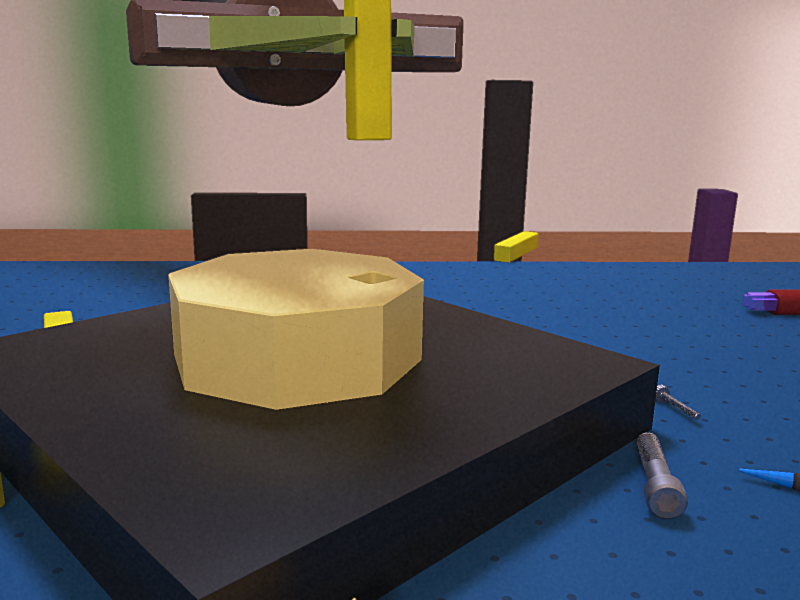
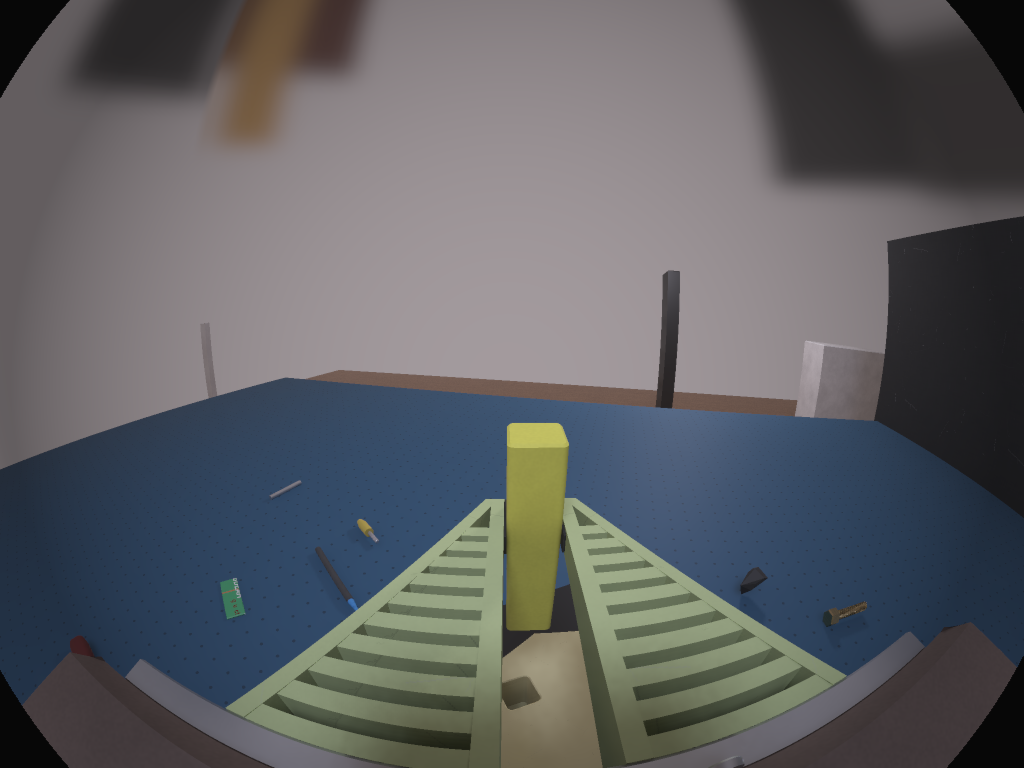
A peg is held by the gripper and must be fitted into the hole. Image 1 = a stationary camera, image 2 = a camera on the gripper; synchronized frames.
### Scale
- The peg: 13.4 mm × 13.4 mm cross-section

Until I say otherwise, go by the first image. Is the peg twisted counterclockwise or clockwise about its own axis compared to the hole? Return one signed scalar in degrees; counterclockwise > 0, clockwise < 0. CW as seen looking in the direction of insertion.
-23

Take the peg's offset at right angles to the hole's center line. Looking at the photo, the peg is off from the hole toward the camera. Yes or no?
Yes

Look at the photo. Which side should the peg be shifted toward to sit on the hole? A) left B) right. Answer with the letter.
B

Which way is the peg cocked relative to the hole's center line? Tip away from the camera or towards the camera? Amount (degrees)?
2 deg towards

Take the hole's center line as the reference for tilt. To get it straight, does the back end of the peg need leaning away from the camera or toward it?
Toward the camera
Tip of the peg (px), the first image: [369, 139]
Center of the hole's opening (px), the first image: [372, 277]
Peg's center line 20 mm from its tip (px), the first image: [368, 81]
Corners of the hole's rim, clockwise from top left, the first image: [345, 276], [373, 270], [398, 277], [370, 284]
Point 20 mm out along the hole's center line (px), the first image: [372, 225]
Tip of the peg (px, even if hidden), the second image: [527, 615]
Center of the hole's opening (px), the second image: [518, 692]
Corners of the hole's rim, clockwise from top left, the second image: [495, 684], [527, 674], [542, 699], [509, 710]
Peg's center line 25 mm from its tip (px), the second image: [530, 560]
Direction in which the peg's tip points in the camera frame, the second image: [0.00, 0.97, 0.26]
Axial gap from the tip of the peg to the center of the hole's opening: 51 mm
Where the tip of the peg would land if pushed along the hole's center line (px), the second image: [523, 690]
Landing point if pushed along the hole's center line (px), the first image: [368, 278]
